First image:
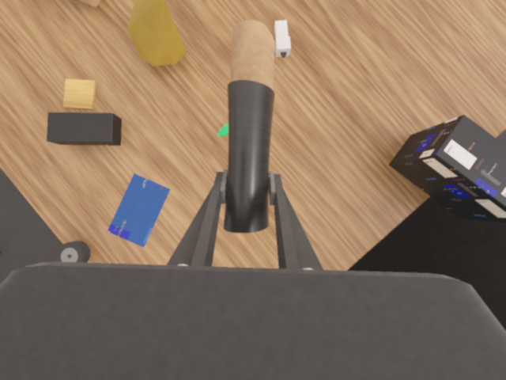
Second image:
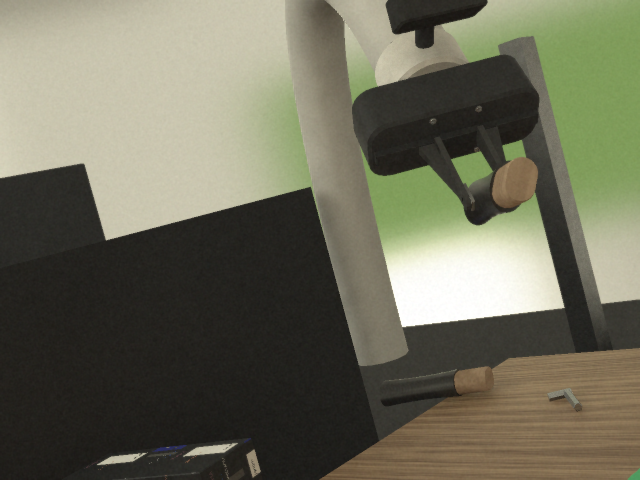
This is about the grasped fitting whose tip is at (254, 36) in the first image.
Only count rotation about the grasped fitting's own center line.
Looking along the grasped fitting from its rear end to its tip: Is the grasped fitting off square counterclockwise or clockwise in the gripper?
Counterclockwise
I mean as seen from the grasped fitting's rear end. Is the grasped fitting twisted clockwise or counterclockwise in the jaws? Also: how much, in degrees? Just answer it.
Counterclockwise, 27.2°
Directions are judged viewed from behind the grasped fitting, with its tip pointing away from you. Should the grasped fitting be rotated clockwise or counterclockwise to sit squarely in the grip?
Clockwise
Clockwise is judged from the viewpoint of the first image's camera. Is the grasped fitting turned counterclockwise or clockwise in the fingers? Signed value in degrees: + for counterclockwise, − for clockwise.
27.2
